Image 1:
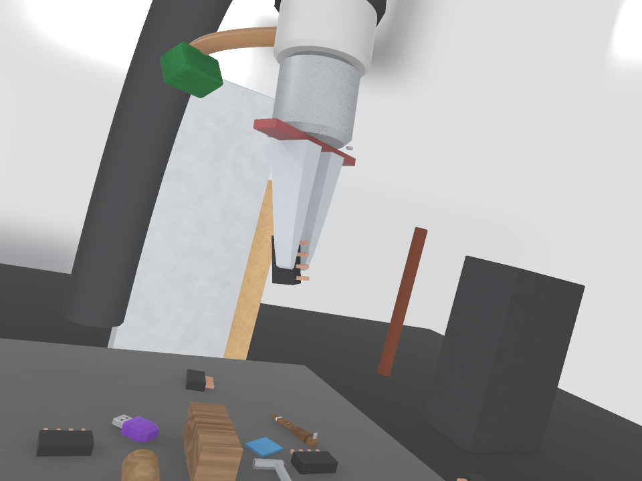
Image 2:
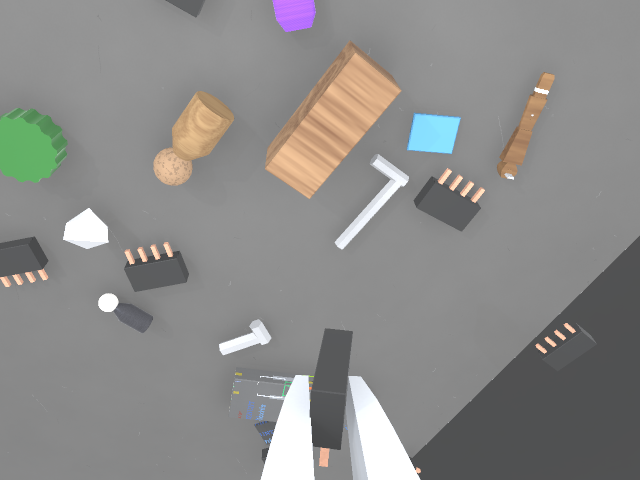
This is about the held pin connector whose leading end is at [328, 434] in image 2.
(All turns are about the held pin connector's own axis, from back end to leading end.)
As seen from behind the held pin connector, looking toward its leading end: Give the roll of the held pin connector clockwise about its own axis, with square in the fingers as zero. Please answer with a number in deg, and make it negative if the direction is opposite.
10
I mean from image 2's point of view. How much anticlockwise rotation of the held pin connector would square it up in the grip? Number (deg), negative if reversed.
10
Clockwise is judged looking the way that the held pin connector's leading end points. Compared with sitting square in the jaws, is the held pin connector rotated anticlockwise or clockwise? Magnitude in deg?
clockwise, 10°
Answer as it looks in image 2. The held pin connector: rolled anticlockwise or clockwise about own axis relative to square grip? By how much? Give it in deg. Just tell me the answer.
clockwise, 10°
